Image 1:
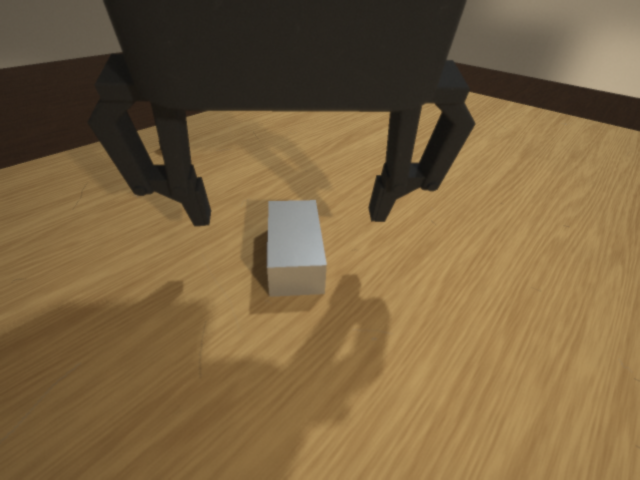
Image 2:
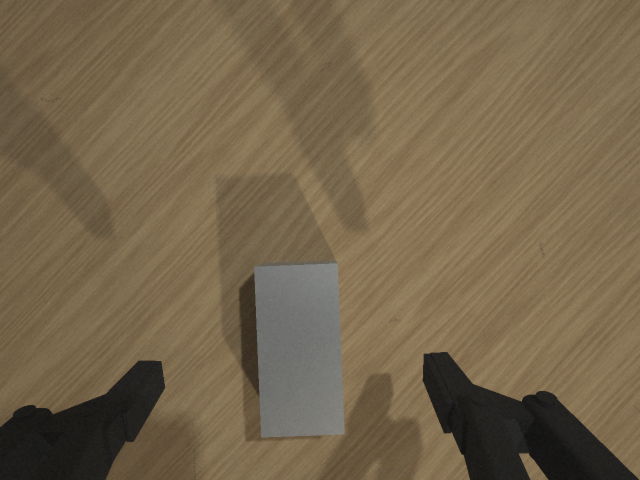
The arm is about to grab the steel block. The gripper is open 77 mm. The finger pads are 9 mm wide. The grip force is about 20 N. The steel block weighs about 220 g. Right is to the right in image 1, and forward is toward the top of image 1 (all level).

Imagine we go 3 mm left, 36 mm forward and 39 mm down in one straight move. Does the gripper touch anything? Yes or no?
Yes
